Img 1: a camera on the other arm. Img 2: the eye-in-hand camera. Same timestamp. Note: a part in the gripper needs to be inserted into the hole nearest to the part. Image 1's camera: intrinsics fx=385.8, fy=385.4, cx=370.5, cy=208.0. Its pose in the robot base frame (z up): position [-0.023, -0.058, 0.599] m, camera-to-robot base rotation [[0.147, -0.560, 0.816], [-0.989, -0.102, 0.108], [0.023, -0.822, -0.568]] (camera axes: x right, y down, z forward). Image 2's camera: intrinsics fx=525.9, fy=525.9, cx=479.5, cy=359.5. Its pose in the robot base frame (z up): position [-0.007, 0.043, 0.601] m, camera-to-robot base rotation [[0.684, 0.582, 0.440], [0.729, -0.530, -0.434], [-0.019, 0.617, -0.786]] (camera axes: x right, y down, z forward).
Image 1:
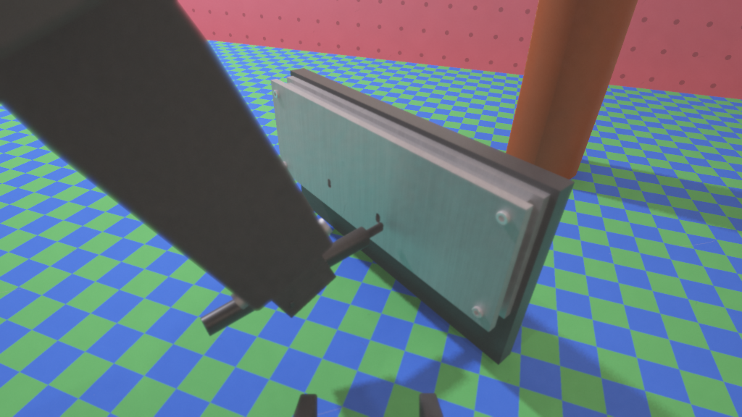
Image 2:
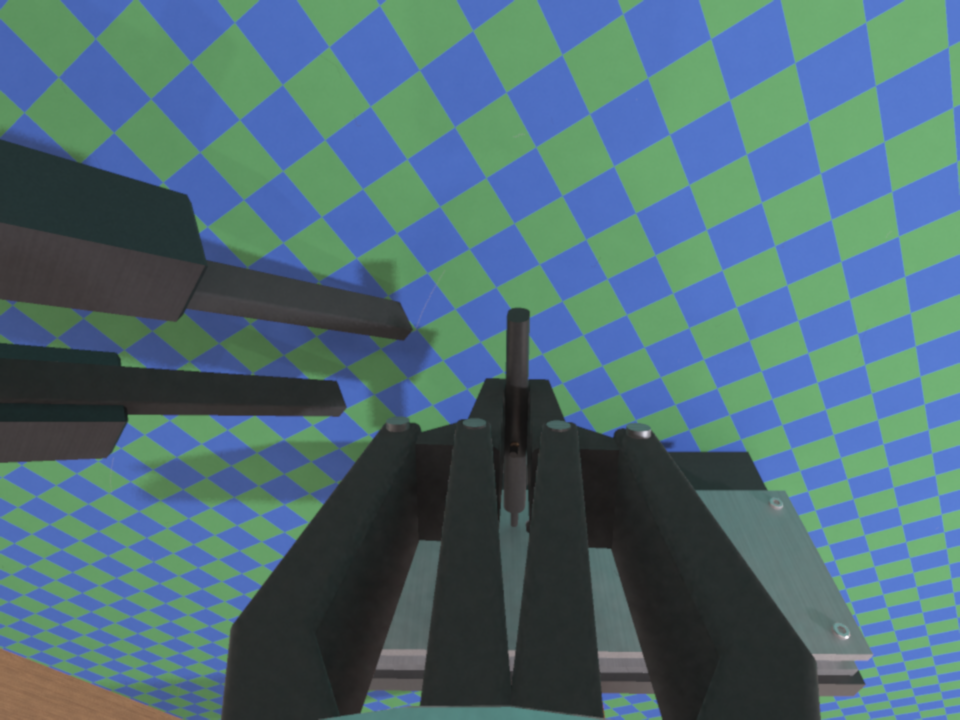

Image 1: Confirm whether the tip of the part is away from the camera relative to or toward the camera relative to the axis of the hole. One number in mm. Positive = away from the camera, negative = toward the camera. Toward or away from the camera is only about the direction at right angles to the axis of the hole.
-3.2
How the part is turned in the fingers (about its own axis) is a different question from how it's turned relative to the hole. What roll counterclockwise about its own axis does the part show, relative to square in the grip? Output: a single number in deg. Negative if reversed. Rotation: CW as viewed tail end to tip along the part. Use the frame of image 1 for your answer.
-5
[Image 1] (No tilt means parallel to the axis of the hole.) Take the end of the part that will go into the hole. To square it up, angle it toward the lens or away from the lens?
Away from the lens
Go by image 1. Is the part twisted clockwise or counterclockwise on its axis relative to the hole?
clockwise
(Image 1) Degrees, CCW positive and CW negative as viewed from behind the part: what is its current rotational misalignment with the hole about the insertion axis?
-8°
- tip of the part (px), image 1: (381, 226)
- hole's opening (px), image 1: (377, 218)
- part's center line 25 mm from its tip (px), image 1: (331, 255)
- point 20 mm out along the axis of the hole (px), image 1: (338, 236)
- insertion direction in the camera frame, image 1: [0.77, -0.35, 0.53]
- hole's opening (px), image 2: (529, 526)
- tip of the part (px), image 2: (514, 521)
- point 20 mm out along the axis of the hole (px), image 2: (532, 485)
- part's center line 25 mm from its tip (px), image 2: (515, 463)
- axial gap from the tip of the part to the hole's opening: 2.1 mm
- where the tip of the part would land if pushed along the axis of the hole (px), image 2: (514, 525)
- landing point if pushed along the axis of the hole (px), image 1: (385, 224)
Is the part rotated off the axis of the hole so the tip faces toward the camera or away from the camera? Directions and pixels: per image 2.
toward
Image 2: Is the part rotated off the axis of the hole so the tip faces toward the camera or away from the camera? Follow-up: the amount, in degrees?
4 degrees toward
